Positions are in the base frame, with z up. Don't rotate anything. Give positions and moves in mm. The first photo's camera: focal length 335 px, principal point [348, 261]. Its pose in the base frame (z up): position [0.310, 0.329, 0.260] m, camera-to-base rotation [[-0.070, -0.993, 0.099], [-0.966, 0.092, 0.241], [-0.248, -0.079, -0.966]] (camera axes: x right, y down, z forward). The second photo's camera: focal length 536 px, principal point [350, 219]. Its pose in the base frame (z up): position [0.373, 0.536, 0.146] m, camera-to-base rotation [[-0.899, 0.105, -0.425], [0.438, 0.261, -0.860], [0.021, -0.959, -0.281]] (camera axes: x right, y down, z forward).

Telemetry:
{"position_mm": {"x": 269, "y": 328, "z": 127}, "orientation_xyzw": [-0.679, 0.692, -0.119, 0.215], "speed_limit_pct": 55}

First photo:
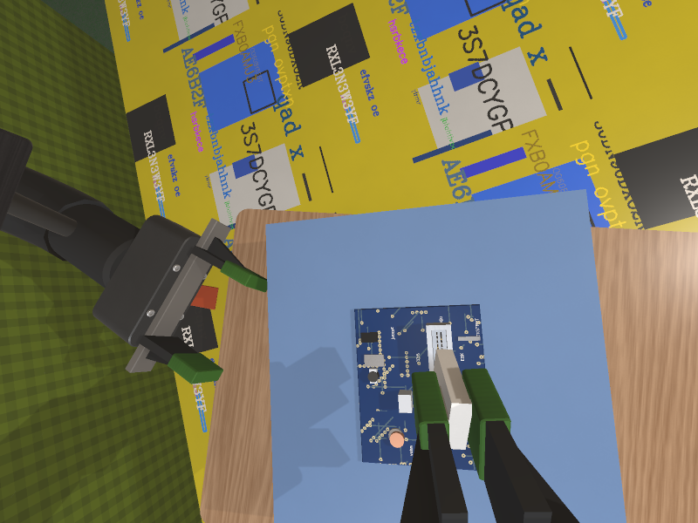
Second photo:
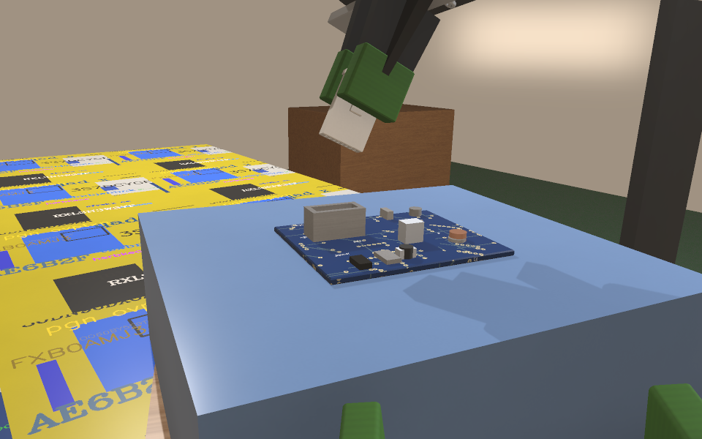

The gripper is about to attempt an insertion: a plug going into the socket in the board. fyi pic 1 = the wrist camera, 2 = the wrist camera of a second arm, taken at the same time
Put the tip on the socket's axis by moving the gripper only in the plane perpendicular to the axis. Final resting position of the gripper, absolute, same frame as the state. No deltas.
{"x": 271, "y": 328, "z": 127}
